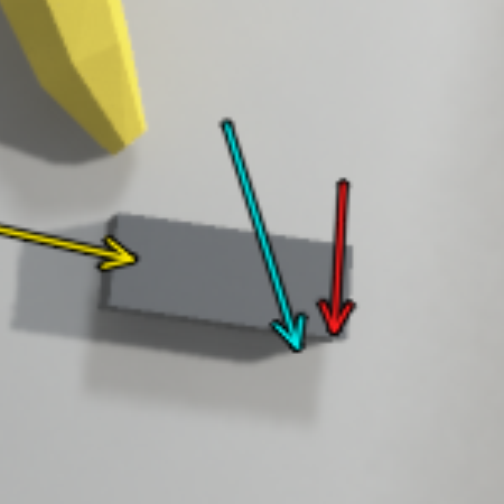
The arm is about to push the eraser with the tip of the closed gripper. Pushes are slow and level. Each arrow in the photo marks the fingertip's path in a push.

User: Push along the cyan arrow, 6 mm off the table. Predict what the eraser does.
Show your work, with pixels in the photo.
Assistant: The push goes from [226, 124] to [296, 346].
In the photo, it goes mostly down.
The center of mass is at [223, 278].
The push's line passes right of the center of mass.
Pushing down, right of the center of mass, turns it clockwise.
Answer: It slides, and turns clockwise by about 35° (seen from above).
